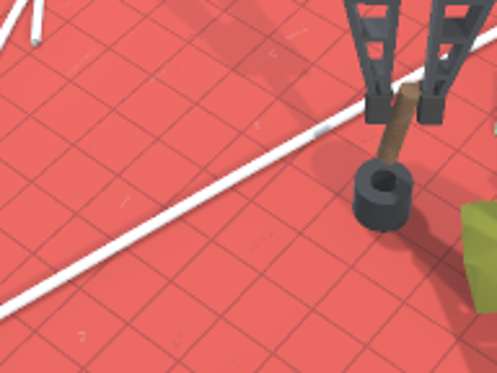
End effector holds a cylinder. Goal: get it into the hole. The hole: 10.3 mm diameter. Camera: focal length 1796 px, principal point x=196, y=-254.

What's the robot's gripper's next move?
Tilt the cylinder's back end 9.7° left, pivoting on its bottom. Shift the cylinder 2.9 mm towards the camera. Then push it straight in.
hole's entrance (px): x=384, y=180
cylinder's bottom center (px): x=386, y=155
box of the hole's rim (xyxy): [370, 169, 398, 192]
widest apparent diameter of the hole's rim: 28 px
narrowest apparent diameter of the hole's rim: 22 px
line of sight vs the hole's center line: 39.1°
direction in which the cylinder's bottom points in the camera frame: [-0.17, 0.78, 0.60]
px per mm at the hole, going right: 2.8
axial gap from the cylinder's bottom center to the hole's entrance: 10.5 mm
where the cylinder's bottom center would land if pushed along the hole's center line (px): x=385, y=174
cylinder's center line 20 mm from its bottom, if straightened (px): x=390, y=119
